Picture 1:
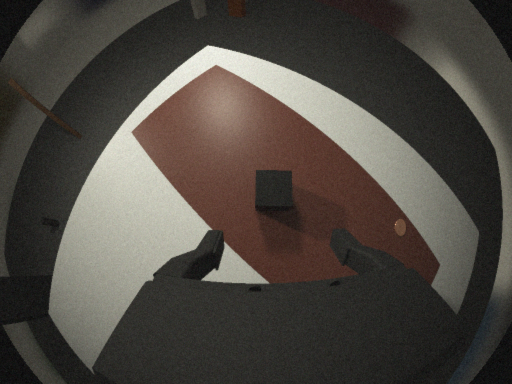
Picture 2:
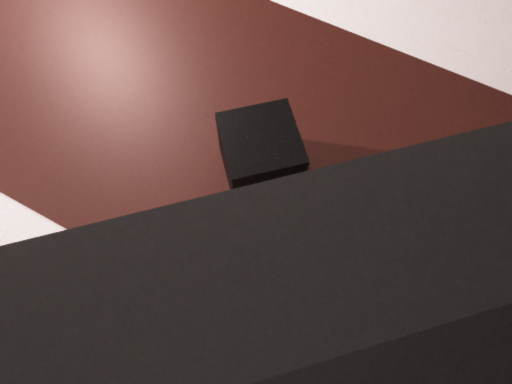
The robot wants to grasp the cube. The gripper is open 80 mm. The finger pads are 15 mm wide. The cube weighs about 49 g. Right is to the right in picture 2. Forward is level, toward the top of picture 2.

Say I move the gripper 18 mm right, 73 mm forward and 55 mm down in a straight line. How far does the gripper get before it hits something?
About 71 mm
